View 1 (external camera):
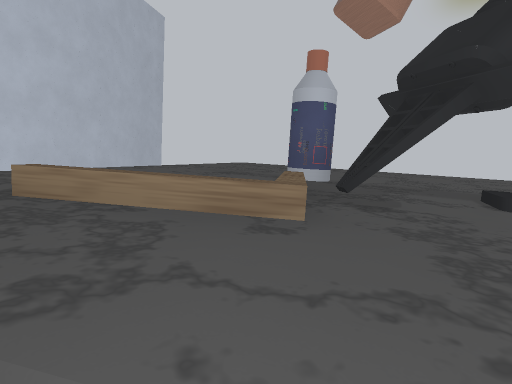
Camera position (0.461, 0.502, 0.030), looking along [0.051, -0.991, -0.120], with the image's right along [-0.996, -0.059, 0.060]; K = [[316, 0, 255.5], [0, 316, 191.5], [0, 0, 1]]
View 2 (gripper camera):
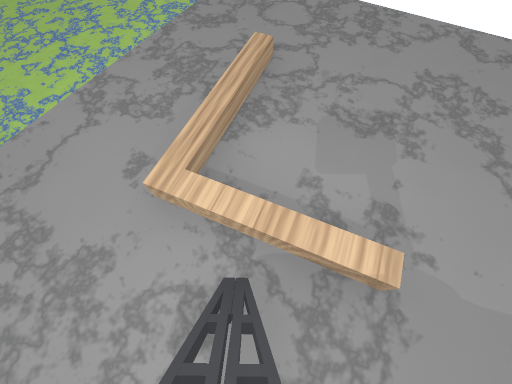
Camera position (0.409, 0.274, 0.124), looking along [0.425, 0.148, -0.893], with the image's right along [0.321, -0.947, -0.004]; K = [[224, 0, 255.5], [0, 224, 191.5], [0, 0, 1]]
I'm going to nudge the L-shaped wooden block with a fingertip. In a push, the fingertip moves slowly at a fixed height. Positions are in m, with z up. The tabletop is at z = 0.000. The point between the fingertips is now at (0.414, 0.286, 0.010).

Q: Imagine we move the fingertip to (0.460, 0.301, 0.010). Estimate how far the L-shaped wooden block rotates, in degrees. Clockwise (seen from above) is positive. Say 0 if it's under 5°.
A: 0

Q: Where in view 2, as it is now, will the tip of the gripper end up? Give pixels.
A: (240, 191)
